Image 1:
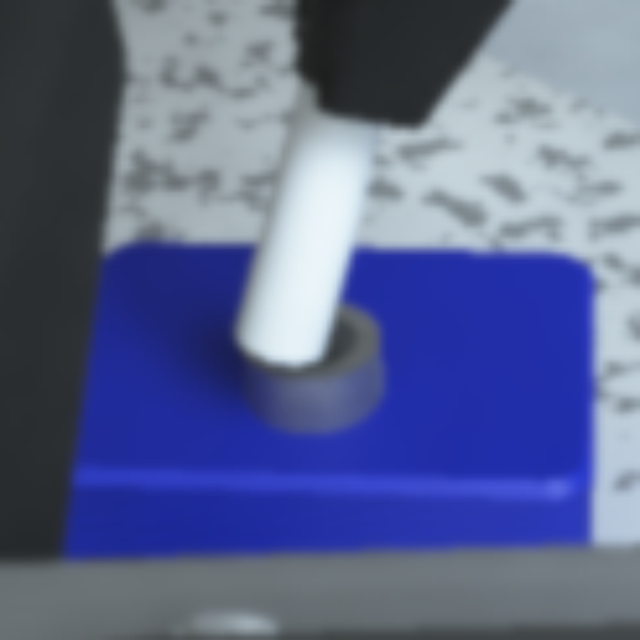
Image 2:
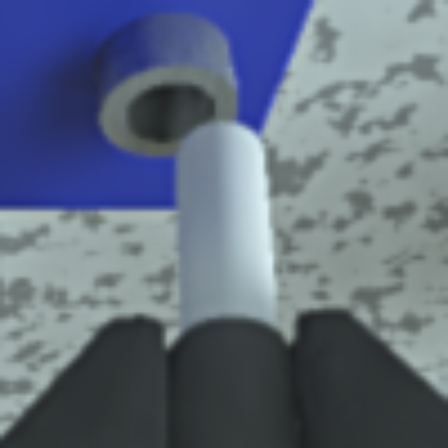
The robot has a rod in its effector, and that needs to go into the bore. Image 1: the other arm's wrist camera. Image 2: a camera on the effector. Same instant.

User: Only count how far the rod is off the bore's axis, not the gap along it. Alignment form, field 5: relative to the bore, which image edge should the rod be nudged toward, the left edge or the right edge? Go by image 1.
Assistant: Right edge
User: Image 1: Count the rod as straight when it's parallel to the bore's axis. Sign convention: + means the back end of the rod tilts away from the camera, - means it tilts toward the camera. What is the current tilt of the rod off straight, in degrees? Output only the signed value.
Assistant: +8
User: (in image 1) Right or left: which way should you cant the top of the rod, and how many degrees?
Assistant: Left, 16 degrees
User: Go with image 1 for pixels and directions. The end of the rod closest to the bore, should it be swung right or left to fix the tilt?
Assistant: It should be swung right.
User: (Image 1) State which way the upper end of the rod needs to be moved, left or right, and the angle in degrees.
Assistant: Left, 16 degrees
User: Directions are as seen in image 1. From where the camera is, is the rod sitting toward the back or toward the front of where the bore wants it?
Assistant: front
